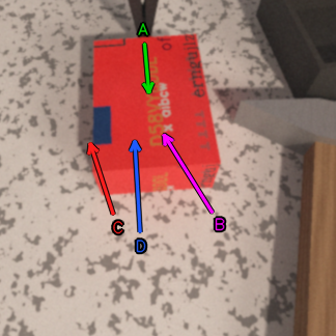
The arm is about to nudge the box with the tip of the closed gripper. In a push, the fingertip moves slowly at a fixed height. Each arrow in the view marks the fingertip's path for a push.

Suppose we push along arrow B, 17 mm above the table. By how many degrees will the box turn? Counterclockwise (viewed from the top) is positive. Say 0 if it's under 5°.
0
